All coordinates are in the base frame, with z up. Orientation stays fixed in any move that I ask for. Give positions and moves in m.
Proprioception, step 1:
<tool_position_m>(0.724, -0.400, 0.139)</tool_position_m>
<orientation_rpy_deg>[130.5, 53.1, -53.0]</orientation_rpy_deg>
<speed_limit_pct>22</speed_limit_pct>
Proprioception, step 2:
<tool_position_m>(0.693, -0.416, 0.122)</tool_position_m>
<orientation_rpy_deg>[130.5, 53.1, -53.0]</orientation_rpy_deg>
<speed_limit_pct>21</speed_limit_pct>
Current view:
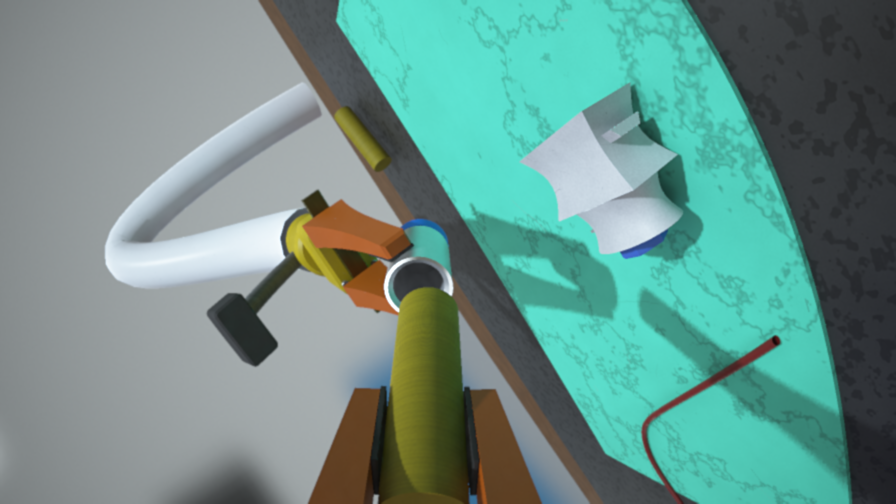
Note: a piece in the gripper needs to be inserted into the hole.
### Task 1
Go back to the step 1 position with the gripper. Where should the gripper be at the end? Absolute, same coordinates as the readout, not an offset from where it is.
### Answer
(0.724, -0.400, 0.139)
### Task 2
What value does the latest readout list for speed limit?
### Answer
21%
